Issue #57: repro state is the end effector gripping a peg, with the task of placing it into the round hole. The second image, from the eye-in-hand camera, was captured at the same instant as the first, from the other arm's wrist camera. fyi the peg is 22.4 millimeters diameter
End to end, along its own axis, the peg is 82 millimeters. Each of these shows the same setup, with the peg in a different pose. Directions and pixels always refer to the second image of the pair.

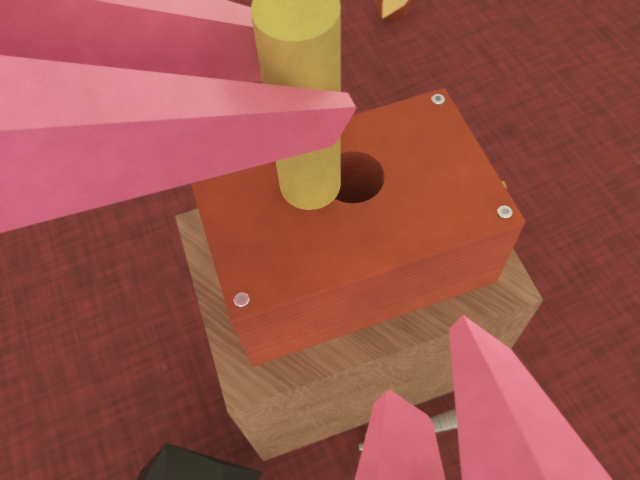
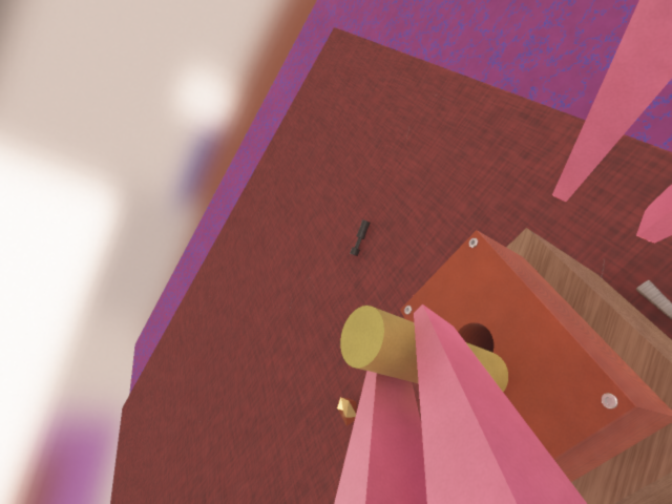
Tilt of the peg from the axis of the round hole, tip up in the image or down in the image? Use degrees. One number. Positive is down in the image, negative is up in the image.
2
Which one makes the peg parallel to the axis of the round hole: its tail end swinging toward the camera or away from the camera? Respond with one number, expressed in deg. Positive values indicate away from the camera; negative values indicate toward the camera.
2
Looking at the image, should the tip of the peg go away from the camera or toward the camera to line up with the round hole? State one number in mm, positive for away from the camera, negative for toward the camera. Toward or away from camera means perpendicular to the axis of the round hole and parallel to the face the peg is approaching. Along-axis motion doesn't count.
11
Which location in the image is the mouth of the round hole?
(472, 345)

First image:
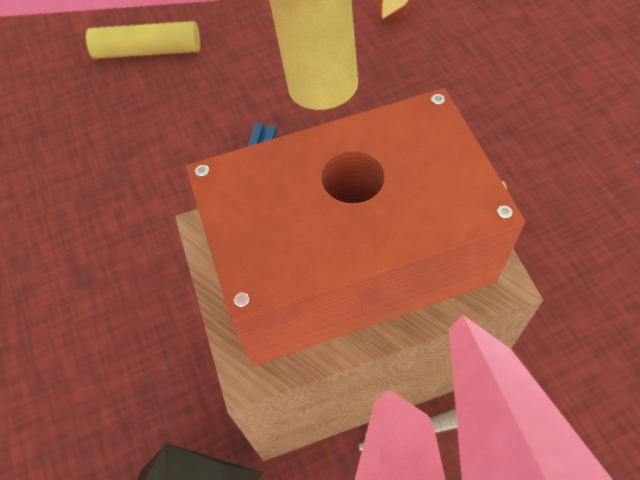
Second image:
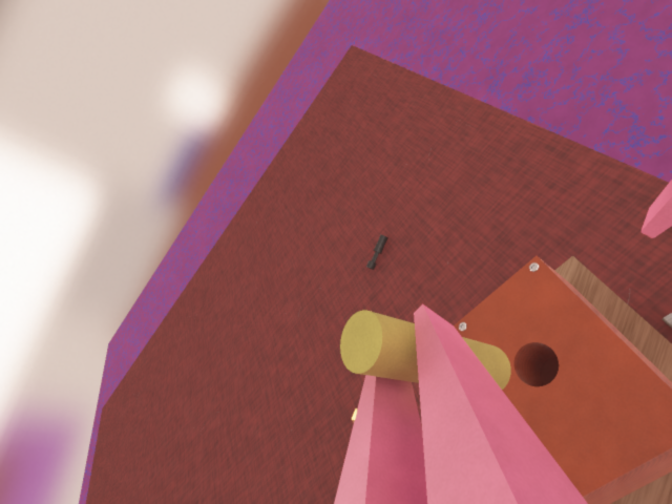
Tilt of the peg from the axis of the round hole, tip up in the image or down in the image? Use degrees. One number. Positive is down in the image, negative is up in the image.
-6
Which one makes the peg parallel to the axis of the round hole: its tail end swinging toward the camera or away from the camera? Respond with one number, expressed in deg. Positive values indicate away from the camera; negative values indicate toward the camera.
-1
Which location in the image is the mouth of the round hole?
(535, 364)
